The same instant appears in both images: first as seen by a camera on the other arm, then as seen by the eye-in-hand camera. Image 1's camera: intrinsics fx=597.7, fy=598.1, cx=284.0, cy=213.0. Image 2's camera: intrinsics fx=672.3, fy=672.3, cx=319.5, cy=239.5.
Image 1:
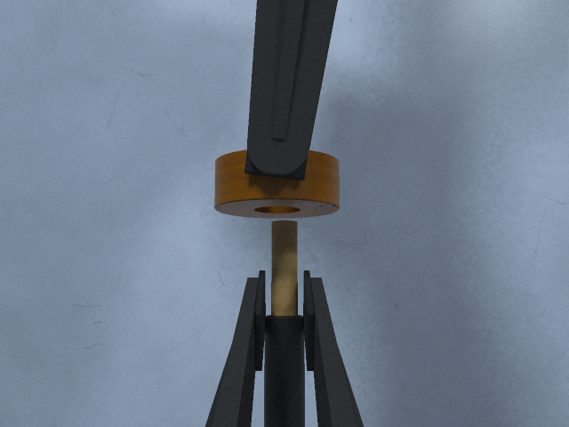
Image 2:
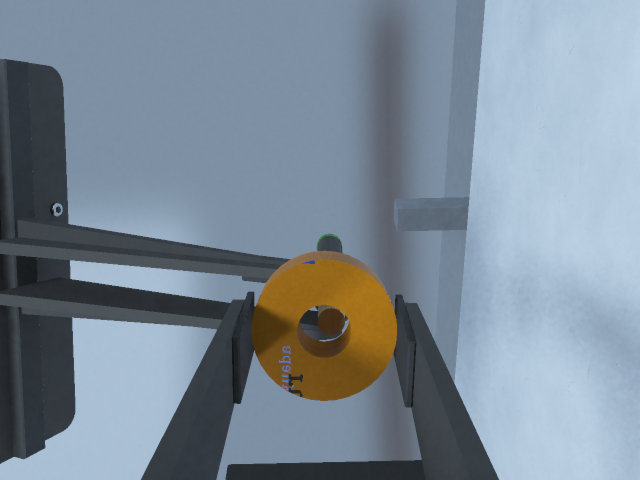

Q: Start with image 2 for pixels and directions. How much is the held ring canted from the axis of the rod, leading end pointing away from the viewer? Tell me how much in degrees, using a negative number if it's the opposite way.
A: 0

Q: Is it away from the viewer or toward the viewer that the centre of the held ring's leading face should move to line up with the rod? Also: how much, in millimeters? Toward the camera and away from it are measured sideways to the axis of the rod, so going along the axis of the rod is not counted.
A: Away, 1.9 mm

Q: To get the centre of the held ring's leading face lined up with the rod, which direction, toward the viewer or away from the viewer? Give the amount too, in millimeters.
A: Away, 1.9 mm
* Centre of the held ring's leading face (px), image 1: (277, 209)
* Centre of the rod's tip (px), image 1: (284, 222)
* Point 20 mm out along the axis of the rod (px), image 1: (284, 146)
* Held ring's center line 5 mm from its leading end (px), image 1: (277, 190)
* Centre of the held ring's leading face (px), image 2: (324, 317)
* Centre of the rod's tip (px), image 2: (331, 321)
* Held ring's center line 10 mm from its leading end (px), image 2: (324, 328)
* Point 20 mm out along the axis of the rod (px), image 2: (332, 346)
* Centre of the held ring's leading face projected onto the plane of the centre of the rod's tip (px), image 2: (324, 313)
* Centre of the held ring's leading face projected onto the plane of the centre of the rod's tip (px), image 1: (277, 221)

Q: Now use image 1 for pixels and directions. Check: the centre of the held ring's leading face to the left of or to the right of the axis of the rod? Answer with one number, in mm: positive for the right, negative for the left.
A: -1.9
